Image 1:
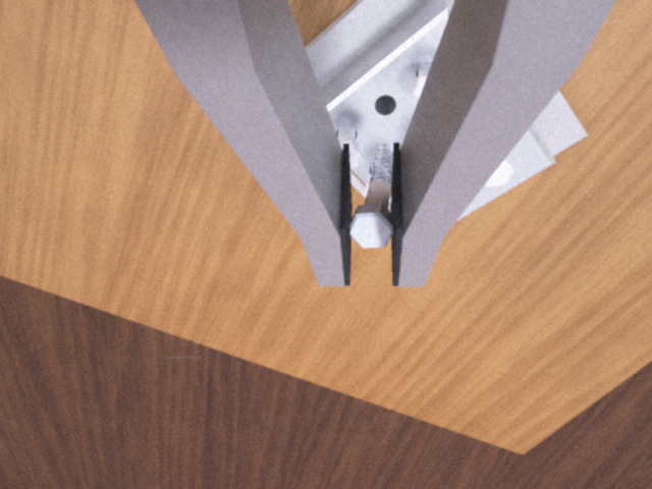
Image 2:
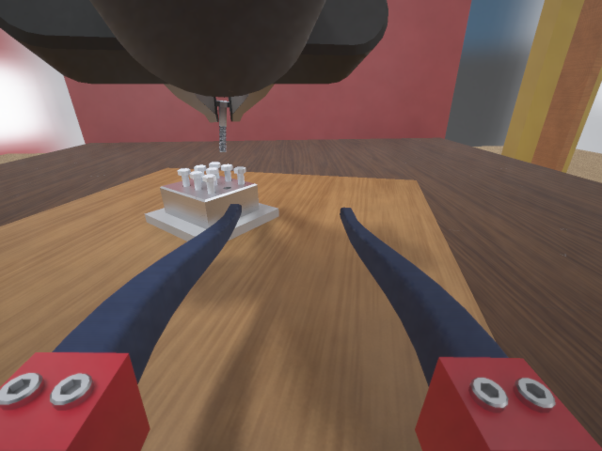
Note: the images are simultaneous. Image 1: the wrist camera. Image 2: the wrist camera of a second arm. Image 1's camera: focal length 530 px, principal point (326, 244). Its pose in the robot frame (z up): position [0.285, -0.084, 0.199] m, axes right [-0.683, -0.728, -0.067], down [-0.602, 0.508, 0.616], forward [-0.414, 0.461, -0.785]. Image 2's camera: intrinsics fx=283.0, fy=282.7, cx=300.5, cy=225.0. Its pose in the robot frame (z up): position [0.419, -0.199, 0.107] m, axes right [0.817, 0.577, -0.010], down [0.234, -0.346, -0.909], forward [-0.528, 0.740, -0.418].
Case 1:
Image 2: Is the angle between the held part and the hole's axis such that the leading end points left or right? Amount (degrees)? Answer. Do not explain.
left, 7.0°
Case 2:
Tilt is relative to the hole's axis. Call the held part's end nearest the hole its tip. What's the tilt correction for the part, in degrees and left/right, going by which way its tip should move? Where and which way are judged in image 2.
7.0° right
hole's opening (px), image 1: (385, 105)
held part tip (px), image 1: (387, 152)
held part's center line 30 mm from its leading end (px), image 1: (375, 210)
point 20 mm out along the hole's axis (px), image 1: (386, 133)
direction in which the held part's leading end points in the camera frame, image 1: [0.19, -0.59, 0.78]
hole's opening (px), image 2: (227, 188)
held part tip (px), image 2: (222, 151)
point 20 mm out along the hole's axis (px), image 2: (224, 165)
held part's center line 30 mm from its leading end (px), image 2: (222, 113)
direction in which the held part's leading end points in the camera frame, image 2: [-0.11, 0.91, 0.41]
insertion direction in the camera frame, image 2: [0.01, 0.91, 0.42]
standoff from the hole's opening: 31.3 mm
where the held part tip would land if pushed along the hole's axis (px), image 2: (227, 187)
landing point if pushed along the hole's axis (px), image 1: (385, 106)
